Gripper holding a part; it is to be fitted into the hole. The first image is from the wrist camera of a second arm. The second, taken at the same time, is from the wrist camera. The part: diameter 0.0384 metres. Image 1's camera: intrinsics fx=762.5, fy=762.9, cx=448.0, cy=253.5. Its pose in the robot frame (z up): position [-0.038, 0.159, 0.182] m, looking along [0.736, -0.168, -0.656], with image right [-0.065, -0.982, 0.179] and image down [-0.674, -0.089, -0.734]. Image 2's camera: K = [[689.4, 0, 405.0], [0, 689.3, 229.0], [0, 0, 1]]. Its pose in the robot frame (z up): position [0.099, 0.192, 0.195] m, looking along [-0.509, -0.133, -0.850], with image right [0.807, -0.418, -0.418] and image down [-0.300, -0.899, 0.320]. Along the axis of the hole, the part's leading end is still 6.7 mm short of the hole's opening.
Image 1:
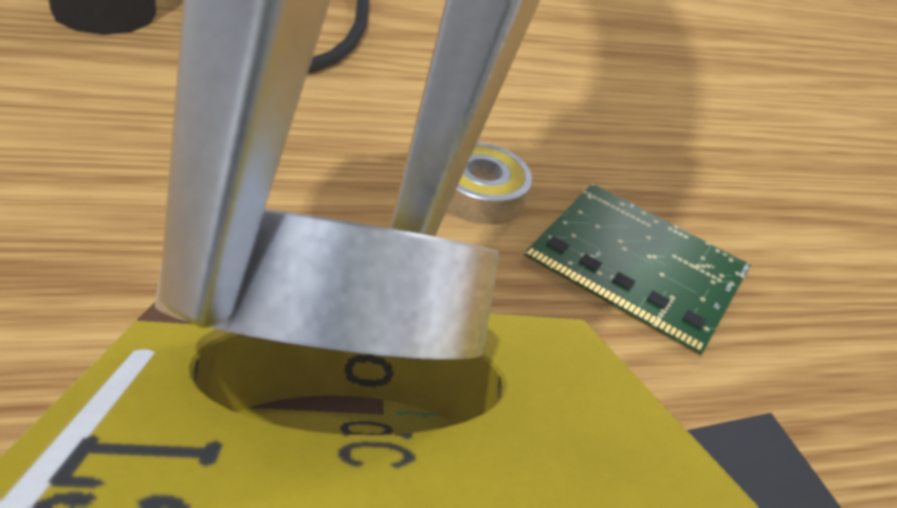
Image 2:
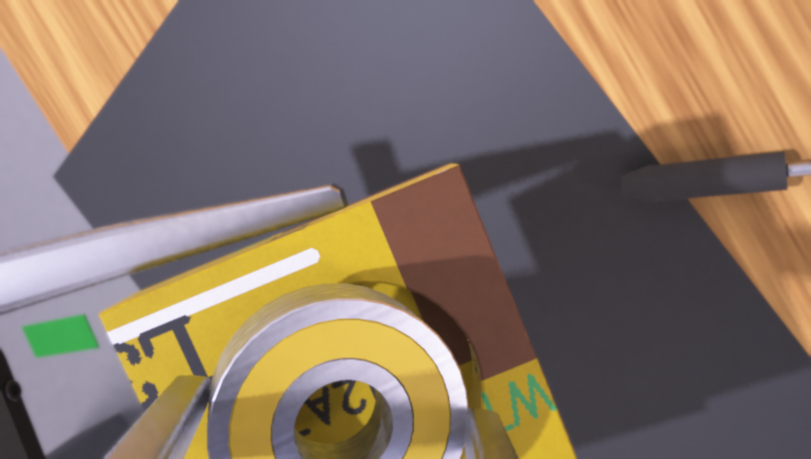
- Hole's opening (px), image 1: (352, 366)
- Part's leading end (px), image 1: (324, 326)
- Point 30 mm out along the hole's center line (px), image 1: (371, 130)
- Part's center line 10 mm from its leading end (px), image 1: (338, 243)
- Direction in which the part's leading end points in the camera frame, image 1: [-0.16, 0.99, -0.01]
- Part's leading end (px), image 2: (331, 400)
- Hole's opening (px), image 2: (369, 394)
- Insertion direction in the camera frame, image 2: [-0.03, -0.11, 0.99]
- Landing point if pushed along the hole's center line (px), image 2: (334, 386)
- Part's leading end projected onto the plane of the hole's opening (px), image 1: (320, 379)
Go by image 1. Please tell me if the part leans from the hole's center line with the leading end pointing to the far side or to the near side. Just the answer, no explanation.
Near side
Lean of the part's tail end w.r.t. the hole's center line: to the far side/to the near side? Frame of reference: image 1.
Far side
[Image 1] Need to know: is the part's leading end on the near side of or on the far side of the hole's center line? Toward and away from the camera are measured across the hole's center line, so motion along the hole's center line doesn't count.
Near side
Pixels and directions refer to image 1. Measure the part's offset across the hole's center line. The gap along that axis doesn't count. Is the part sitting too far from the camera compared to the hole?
No
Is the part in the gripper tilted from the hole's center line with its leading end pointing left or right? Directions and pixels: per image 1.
Left
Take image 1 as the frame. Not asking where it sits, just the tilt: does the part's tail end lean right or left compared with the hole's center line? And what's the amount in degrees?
Right, 5°
